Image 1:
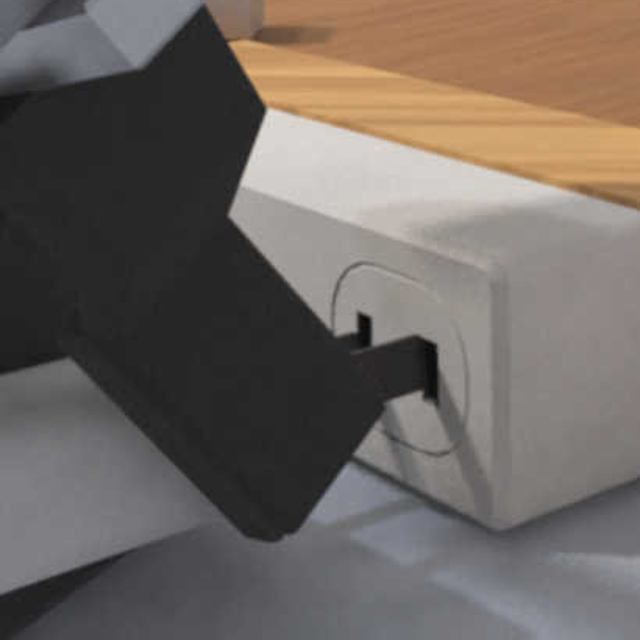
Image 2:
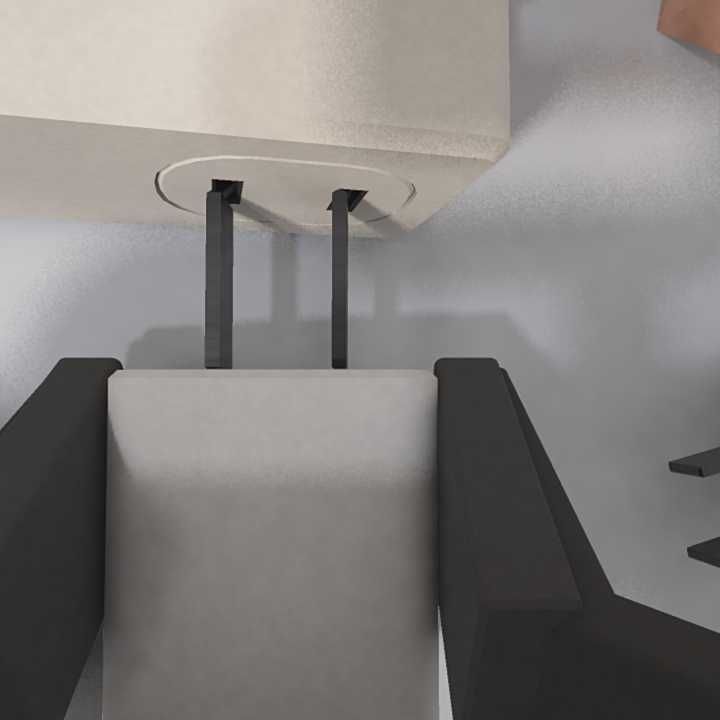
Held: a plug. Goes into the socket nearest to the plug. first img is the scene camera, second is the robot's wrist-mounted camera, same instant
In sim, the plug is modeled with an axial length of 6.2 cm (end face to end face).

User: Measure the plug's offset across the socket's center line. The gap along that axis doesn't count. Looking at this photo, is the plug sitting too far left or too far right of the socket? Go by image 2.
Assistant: It's sitting too far left.
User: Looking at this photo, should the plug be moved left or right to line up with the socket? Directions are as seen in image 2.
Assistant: It should be moved right.
